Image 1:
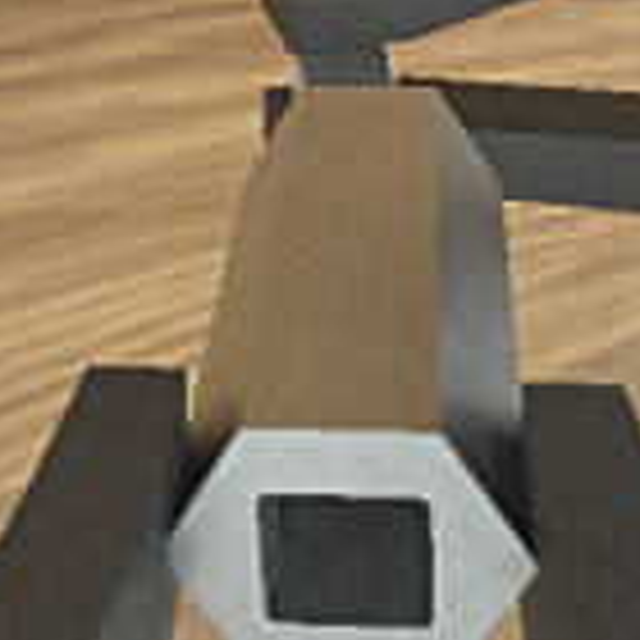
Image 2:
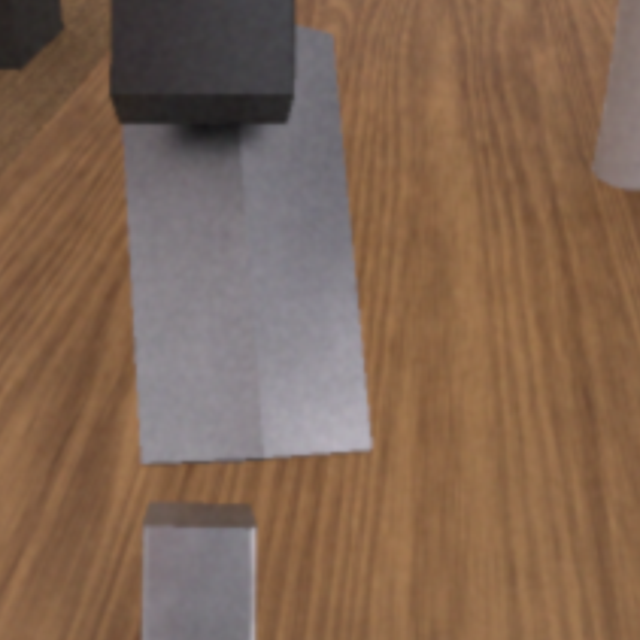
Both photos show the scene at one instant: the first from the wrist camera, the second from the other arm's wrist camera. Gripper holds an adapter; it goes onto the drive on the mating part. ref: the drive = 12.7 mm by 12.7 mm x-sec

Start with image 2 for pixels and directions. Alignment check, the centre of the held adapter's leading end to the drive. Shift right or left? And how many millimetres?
Left, 6 mm

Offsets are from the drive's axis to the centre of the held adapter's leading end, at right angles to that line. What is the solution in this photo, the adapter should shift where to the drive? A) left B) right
A

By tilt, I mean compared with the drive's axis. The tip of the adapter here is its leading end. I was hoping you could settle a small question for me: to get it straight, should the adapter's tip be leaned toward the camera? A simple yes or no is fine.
No

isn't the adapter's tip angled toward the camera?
yes

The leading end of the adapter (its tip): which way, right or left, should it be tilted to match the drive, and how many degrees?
Left, 5°

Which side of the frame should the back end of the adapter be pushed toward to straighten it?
Right
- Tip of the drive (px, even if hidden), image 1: [360, 196]
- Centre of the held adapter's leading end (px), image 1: [371, 182]
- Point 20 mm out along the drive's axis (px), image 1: [377, 301]
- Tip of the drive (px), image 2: [199, 514]
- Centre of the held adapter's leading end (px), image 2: [250, 458]
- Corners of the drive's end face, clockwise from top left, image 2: [149, 501], [250, 503], [257, 528], [141, 526]
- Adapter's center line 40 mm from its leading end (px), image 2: [226, 129]
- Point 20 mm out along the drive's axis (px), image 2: [201, 343]
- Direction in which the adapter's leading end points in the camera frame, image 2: [0.06, 0.99, -0.14]
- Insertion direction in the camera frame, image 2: [-0.01, 1.00, 0.00]
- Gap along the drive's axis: 7 mm
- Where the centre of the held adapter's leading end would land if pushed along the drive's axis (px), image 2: [249, 516]
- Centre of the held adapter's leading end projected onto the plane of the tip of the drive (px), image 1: [365, 151]

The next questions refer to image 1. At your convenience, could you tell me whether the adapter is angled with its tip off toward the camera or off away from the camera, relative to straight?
Toward

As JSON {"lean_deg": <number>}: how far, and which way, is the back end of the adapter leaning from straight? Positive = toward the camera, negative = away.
{"lean_deg": -3}
